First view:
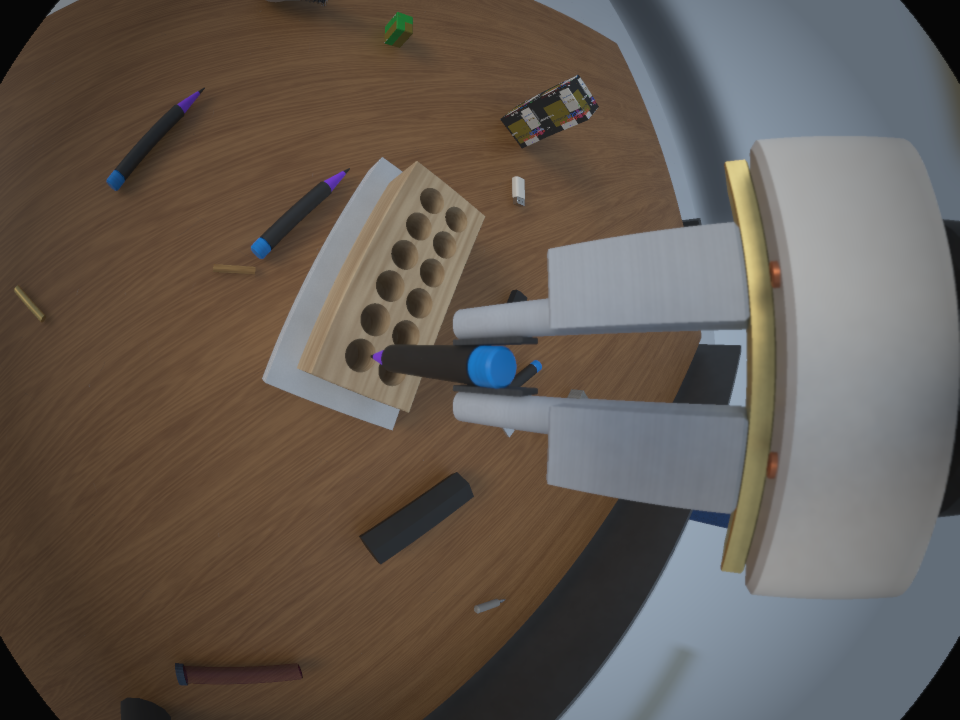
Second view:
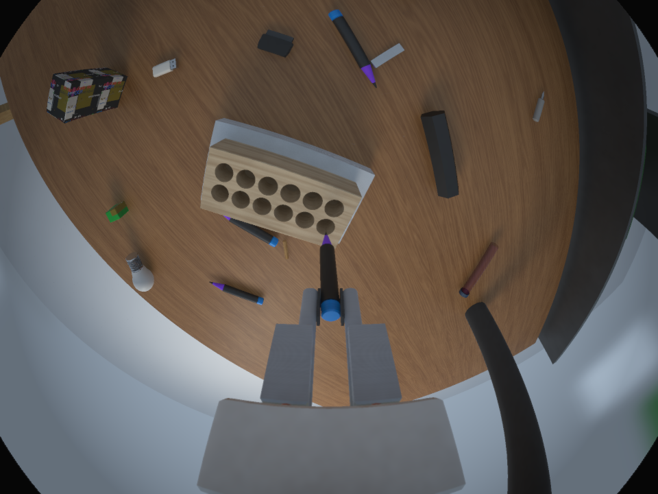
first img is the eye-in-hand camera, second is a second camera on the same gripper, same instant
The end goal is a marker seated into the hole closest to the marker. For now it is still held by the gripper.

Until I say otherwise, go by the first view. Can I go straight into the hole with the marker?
Yes. It's lined up and straight, so slide it straight in.
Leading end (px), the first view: (371, 356)
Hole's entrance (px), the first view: (360, 355)
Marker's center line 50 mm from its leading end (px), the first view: (418, 360)
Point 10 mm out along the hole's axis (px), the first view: (367, 356)
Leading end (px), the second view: (326, 232)
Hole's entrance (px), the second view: (325, 227)
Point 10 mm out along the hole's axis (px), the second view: (325, 232)
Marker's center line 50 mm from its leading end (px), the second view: (328, 266)
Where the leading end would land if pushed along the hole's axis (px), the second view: (325, 226)
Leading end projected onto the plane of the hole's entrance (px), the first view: (362, 355)

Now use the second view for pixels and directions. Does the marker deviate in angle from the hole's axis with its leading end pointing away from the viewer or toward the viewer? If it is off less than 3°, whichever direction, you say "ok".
ok
